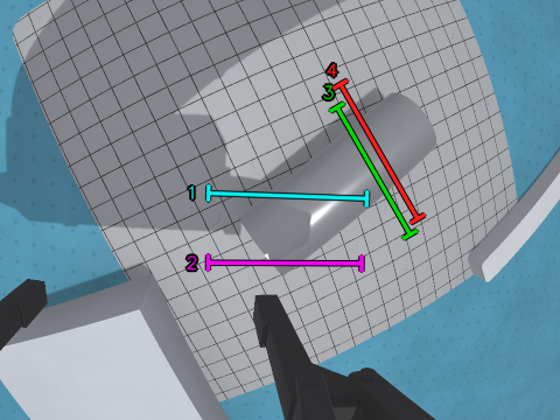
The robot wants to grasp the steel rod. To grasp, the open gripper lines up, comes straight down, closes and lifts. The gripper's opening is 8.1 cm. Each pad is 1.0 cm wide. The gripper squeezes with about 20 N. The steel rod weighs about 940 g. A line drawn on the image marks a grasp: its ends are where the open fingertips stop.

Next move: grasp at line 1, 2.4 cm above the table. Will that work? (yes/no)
no
